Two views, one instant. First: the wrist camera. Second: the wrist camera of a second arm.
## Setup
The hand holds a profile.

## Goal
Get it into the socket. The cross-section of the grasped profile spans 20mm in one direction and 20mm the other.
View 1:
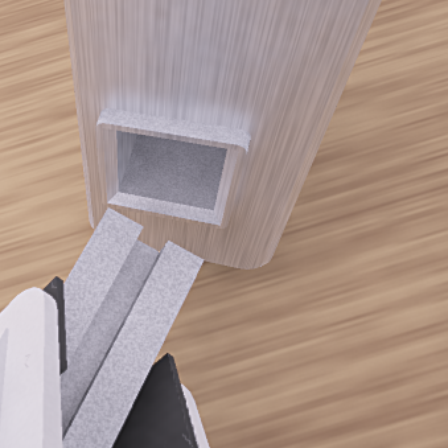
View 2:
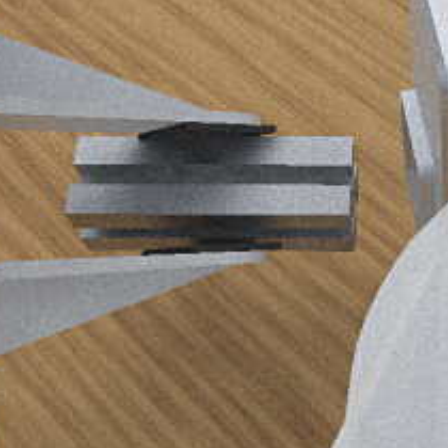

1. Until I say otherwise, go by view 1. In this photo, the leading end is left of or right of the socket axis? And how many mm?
0.4 mm left
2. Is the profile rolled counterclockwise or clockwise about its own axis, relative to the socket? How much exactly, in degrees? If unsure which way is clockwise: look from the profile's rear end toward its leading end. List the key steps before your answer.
Across its leading end, its midline runs from (97, 229) to (185, 278)
Matched to the socket, that would run from (96, 236) to (188, 272)
So it's rolled about 16° clockwise
Final answer: 16 degrees clockwise
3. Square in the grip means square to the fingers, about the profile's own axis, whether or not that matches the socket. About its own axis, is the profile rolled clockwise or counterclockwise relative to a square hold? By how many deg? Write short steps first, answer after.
Across its leading end, its midline runs from (97, 229) to (185, 278)
Square in the fingers, that would run from (105, 223) to (175, 283)
So it's rolled about 24° counterclockwise
Final answer: 24 degrees counterclockwise
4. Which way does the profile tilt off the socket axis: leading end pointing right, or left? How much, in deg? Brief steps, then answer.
Leading end at (141, 253)
30 mm back along its center line: (71, 383)
If it were straight, that would be at (99, 394)
The difference has a component of 30.5 px left
At about 5.53 px/mm, that's 30.5 / 5.53 = 5.5 mm
Its rear end leans asin(5.5 / 30) = 11° that way, so its leading end points right
Final answer: 11 degrees right
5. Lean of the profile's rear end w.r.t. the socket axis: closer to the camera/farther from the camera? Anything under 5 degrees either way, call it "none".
none
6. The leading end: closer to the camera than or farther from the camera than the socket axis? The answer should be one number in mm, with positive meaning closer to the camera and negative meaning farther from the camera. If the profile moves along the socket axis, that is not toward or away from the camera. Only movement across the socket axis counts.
-7.2
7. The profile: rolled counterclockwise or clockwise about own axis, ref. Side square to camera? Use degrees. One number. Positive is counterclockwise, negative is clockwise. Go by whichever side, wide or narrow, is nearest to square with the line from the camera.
-3
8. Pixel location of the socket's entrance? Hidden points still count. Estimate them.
(165, 179)
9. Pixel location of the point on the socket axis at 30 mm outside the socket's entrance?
(125, 314)
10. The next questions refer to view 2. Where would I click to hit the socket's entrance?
(410, 170)
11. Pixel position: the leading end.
(354, 194)
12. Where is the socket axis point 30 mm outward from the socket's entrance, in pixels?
(281, 187)
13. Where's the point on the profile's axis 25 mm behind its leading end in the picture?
(248, 194)
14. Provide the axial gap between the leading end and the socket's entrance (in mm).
13.5
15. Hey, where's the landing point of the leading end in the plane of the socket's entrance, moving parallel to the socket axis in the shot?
(410, 187)
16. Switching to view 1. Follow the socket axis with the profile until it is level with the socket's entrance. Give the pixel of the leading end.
(157, 199)
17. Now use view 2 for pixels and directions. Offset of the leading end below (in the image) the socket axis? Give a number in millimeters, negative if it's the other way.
3.9
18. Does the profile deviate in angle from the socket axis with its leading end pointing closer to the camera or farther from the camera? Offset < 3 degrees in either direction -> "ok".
closer
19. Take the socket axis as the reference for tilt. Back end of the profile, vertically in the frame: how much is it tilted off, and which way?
8°, up
